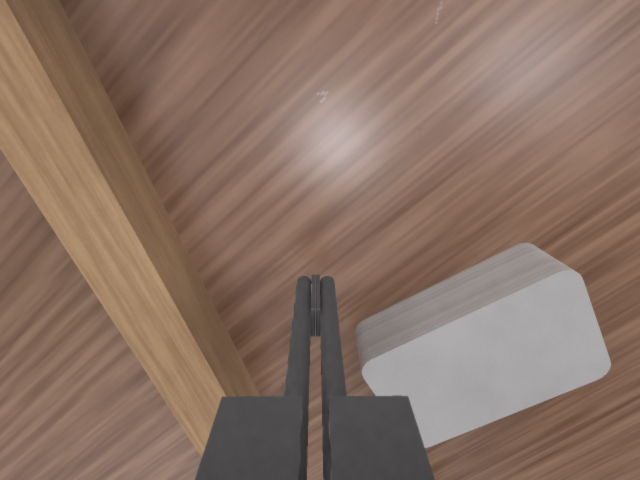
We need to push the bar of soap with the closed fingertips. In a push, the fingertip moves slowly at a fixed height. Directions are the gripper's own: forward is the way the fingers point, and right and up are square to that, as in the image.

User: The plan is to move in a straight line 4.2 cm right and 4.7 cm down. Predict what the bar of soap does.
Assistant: It slides, and turns counterclockwise by about 35° (seen from above).

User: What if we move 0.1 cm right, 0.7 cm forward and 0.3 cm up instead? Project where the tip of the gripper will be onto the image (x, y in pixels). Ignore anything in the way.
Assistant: [318, 269]

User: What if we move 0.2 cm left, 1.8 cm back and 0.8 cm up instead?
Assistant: [308, 292]

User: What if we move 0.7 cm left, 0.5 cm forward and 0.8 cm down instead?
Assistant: [296, 298]
